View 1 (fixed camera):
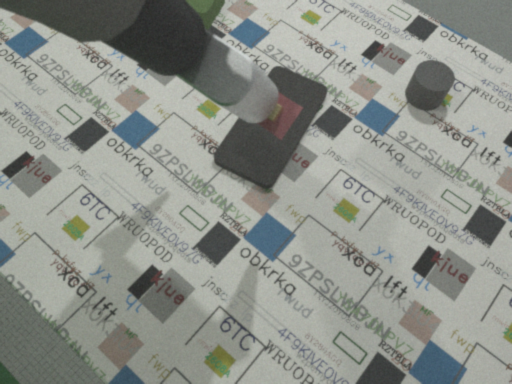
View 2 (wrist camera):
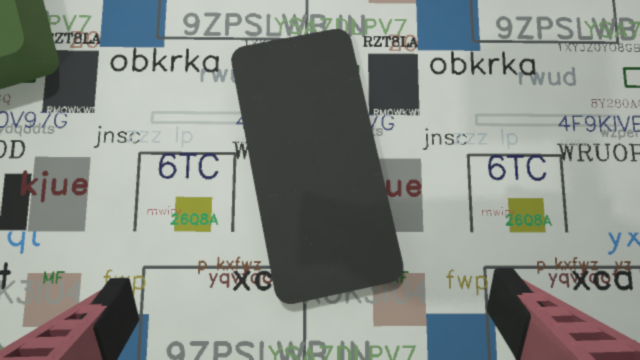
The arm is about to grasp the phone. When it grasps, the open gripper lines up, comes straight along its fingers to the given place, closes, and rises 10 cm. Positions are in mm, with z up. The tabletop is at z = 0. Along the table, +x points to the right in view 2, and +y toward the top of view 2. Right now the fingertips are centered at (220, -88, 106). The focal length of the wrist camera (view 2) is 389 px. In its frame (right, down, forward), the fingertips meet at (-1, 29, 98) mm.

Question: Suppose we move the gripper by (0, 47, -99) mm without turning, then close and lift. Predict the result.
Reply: It's held firmly, and lifts cleanly.

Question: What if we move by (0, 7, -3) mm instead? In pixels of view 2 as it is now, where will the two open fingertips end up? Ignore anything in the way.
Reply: (142, 268) and (483, 259)

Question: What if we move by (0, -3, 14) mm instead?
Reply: (106, 322) and (517, 310)

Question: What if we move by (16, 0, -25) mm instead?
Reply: (223, 284) and (504, 277)

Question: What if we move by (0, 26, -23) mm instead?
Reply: (173, 203) and (452, 197)
